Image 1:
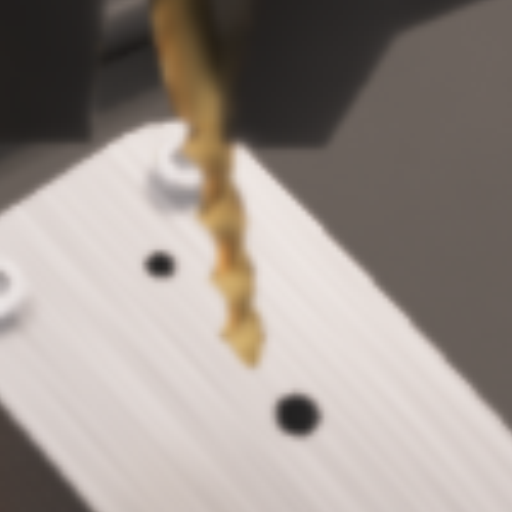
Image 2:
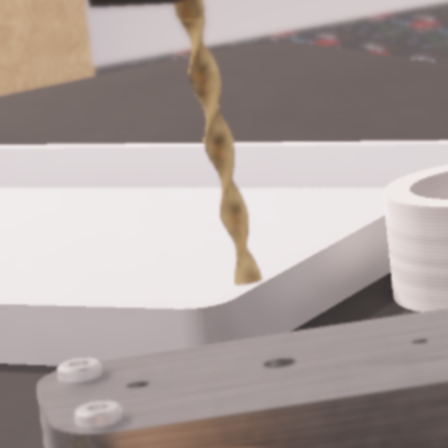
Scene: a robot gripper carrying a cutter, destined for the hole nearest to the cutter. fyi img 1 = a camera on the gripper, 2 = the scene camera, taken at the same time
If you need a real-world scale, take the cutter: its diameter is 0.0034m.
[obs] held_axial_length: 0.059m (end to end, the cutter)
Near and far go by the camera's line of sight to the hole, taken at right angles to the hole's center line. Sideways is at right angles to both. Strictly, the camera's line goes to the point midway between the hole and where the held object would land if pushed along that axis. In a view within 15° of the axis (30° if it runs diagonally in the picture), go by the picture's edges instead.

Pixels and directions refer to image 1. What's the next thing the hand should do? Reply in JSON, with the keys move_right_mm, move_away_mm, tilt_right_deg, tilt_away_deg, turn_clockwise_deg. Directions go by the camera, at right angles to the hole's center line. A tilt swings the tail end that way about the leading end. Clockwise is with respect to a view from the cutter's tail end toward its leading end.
{"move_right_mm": 5.3, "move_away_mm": 2.5, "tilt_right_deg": 11, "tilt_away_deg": 6, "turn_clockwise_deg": 0}

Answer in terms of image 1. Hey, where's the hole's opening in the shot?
(297, 415)

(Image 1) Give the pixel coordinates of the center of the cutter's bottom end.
(244, 351)

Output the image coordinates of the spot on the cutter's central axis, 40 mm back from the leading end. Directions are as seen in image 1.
(187, 32)

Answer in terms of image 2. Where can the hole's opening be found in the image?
(279, 362)

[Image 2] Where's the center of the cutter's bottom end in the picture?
(248, 282)

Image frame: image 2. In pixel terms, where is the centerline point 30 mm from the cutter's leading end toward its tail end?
(196, 39)

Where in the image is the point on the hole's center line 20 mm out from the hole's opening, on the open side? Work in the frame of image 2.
(260, 196)

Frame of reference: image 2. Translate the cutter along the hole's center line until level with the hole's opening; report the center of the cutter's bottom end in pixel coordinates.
(259, 377)

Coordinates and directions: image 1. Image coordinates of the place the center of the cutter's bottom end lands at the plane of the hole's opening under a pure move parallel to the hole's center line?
(224, 419)
